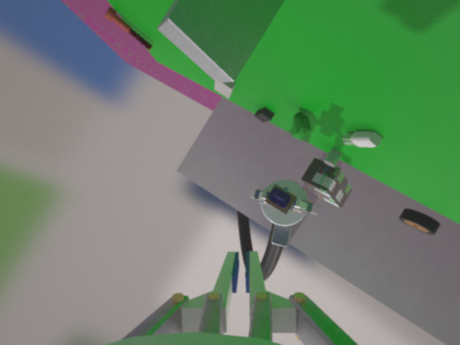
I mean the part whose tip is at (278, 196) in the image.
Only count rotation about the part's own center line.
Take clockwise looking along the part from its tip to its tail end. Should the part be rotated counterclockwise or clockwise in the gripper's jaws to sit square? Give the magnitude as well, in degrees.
Counterclockwise, 18°
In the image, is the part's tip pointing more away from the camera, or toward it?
Toward
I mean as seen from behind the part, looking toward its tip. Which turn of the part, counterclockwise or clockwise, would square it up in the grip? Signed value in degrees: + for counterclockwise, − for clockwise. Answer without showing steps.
-18
